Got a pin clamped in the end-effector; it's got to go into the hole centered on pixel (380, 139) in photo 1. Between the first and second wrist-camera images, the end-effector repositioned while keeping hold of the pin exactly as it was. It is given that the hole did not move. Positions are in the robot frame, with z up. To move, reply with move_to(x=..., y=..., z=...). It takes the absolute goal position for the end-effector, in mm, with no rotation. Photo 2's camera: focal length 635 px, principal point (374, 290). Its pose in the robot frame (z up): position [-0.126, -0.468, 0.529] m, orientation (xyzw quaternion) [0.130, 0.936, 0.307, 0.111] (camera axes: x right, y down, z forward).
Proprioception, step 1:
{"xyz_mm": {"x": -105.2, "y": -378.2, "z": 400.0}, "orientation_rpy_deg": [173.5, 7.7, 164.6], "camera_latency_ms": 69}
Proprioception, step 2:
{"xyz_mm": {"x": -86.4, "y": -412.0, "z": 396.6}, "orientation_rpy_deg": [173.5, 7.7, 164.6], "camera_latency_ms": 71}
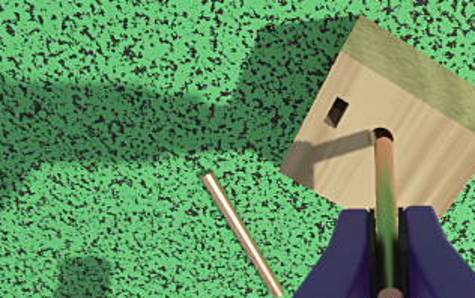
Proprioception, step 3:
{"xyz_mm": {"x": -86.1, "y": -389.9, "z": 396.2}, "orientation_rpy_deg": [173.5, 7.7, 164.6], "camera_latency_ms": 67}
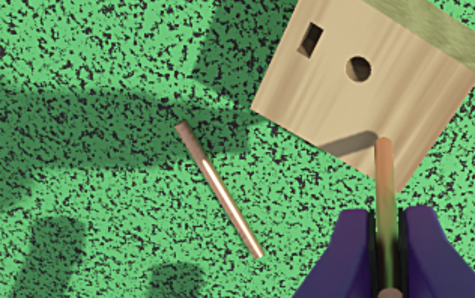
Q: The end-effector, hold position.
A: move_to(x=-86.1, y=-389.9, z=396.2)
